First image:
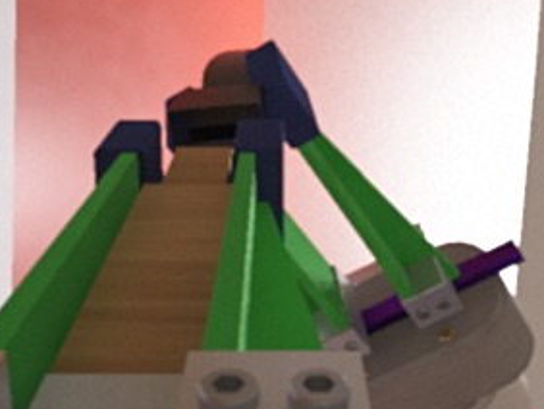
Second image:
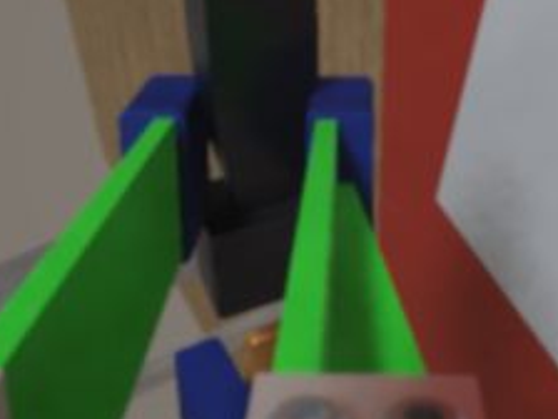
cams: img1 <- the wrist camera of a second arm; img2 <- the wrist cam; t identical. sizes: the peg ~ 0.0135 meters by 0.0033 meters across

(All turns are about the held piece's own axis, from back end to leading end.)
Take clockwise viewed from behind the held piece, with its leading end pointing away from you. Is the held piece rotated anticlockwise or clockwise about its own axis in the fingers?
anticlockwise

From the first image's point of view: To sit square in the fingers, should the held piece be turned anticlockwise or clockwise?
anticlockwise

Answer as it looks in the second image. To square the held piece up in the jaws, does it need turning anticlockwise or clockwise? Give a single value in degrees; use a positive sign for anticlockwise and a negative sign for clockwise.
-24.8

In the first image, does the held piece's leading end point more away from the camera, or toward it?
toward

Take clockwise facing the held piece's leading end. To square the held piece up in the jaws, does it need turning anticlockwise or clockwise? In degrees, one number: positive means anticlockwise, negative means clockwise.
24.8
